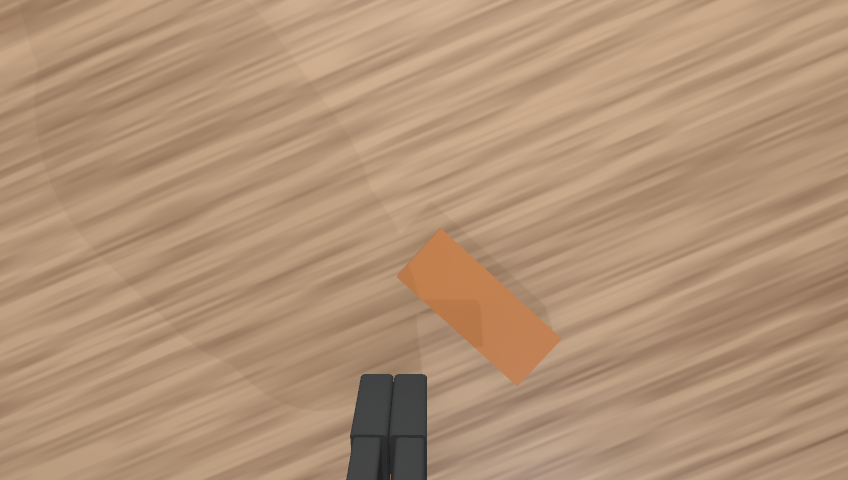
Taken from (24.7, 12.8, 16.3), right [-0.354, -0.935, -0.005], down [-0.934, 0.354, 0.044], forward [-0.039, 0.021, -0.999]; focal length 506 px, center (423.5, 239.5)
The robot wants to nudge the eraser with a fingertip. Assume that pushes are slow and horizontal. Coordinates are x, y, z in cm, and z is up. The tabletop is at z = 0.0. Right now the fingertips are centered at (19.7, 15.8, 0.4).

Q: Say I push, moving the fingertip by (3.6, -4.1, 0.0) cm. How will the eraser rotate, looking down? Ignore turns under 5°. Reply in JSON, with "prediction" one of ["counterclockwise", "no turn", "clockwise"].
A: {"prediction": "clockwise"}
